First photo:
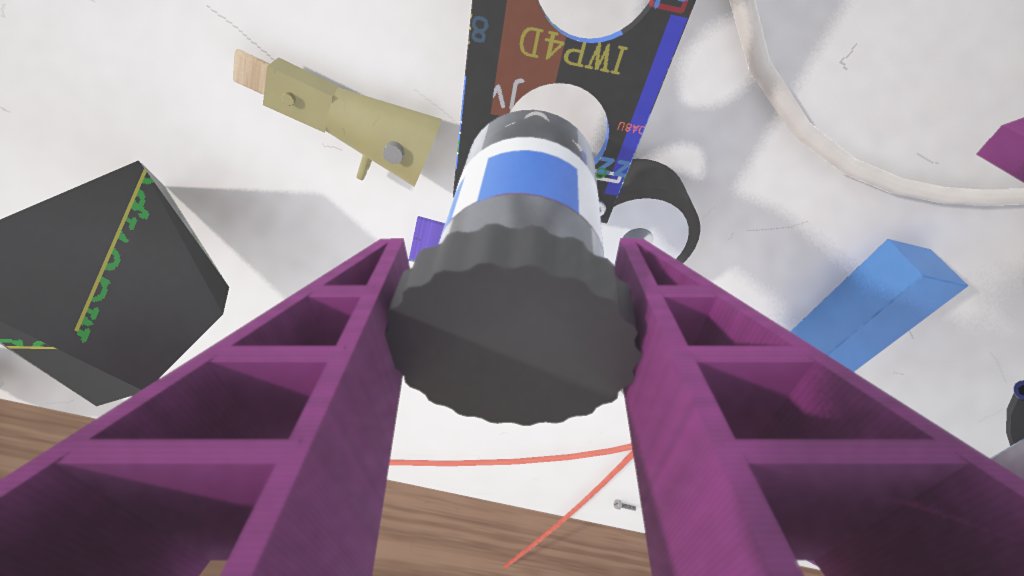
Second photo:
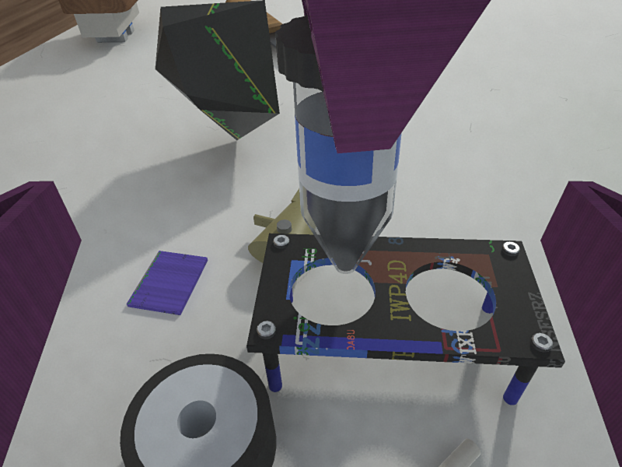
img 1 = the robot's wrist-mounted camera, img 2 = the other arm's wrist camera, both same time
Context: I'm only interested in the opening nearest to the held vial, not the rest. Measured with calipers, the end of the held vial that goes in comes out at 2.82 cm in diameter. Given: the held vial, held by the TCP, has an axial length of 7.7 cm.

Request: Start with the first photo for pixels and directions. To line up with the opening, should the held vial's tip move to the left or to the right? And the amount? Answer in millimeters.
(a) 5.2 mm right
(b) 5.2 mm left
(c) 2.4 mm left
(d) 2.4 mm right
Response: a

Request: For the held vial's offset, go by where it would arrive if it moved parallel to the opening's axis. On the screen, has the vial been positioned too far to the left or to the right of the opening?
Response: It has been positioned too far to the left.

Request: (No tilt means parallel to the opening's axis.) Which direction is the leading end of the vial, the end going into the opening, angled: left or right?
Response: right

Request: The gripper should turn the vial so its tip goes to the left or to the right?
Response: So the tip goes to the left.

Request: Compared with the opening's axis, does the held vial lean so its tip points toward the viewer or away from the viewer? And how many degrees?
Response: 0°

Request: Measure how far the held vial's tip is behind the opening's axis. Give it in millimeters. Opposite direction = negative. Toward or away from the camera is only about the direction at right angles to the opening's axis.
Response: -6.0

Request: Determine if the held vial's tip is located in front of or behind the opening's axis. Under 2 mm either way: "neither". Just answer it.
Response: In front
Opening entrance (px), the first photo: (555, 137)
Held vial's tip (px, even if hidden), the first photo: (535, 124)
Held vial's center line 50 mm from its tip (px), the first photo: (522, 241)
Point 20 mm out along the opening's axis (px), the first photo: (559, 174)
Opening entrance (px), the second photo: (331, 289)
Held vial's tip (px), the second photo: (345, 266)
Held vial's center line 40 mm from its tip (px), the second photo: (347, 166)
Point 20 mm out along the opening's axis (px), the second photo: (332, 247)
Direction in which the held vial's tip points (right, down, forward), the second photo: [0.03, 0.76, 0.65]
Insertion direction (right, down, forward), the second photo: [0.03, 0.72, 0.69]
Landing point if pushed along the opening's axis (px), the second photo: (345, 275)
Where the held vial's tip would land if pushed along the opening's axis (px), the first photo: (535, 118)

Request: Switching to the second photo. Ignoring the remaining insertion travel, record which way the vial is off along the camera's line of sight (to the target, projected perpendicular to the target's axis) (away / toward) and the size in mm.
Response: Away, 6.6 mm

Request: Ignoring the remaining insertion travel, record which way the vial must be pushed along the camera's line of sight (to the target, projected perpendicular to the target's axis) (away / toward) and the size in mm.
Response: Toward, 6.6 mm
